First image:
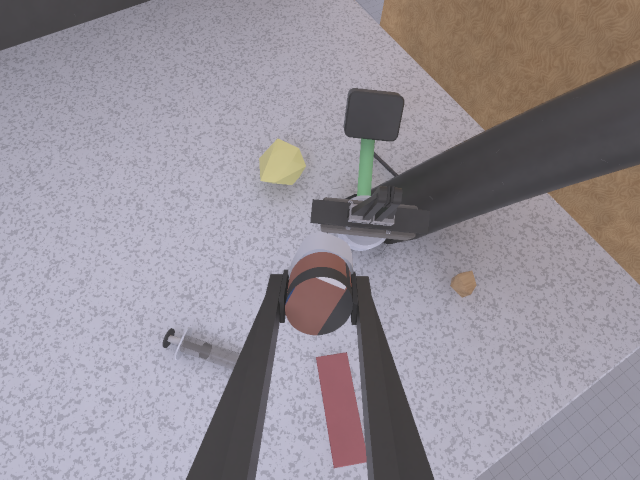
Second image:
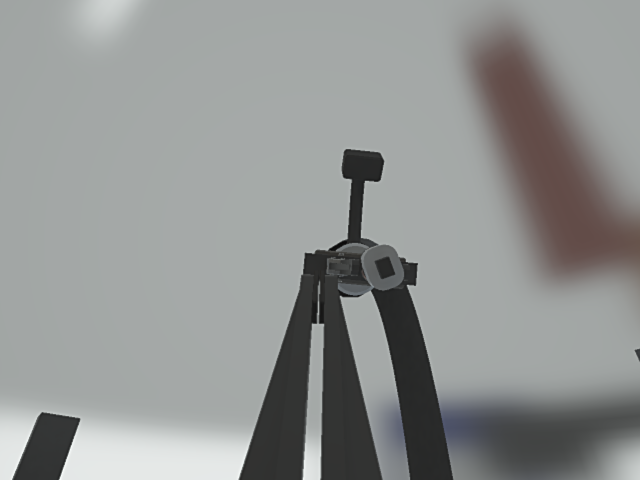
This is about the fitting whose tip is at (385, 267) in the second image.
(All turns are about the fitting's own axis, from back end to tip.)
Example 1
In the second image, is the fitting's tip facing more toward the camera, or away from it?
toward
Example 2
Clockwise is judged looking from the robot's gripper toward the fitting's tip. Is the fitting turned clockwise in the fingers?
yes
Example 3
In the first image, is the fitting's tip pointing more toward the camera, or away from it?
away
